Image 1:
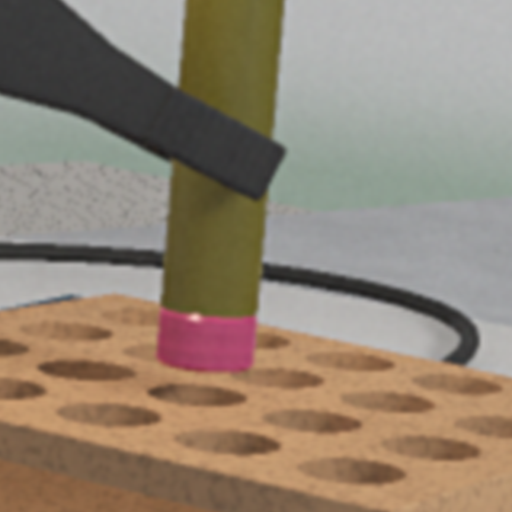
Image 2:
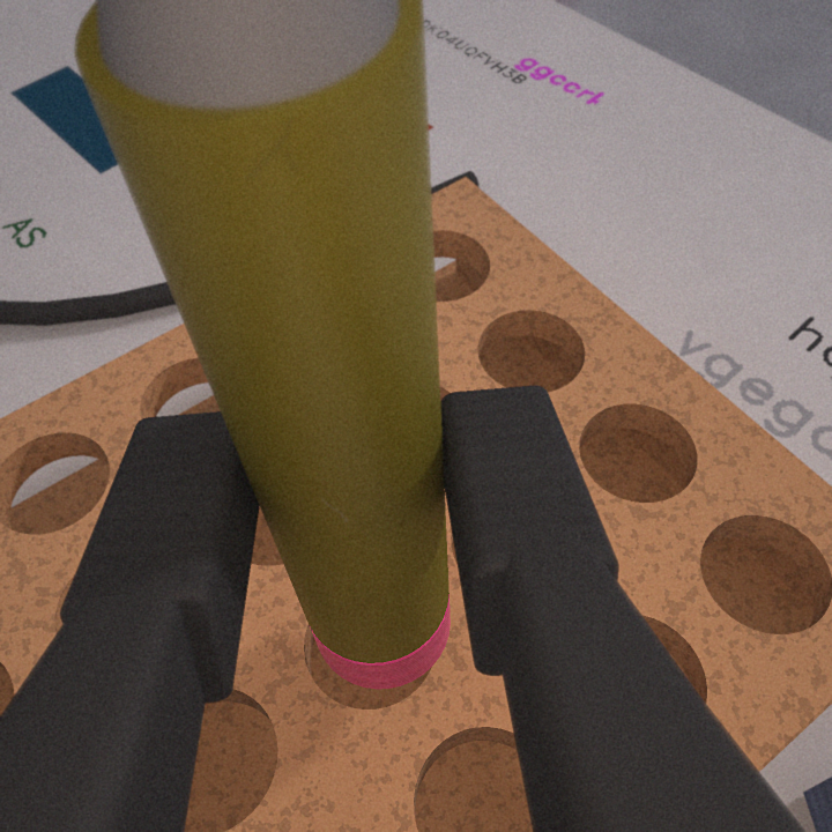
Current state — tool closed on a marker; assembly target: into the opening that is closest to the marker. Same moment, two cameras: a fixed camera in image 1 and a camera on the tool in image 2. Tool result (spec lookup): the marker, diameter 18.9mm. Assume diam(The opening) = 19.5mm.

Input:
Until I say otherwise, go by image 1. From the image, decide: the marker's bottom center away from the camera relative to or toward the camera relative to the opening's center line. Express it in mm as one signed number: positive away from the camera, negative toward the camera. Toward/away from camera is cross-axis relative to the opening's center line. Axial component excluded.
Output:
-2

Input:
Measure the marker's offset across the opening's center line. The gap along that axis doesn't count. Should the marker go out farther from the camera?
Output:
Yes

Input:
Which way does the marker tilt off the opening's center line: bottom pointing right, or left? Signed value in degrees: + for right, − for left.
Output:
-0.3

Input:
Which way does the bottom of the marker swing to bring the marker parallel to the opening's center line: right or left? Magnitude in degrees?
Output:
0.3 degrees right

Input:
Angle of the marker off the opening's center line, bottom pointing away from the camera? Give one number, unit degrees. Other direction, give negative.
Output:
-1.8

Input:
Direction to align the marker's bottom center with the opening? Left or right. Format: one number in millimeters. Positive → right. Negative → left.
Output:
-1
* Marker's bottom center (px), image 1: [204, 365]
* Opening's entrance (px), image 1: [197, 395]
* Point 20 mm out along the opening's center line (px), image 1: [205, 297]
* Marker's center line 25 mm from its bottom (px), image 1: [215, 240]
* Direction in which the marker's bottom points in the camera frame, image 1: [-0.12, 0.98, 0.15]
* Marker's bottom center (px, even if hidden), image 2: [383, 623]
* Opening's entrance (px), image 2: [370, 641]
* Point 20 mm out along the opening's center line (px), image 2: [359, 587]
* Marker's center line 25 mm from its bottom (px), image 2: [365, 542]
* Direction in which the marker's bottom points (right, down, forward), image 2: [0.05, 0.58, 0.82]
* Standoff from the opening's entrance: 7 mm
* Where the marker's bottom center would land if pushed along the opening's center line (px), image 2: [385, 640]
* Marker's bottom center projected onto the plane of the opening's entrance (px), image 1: [201, 397]
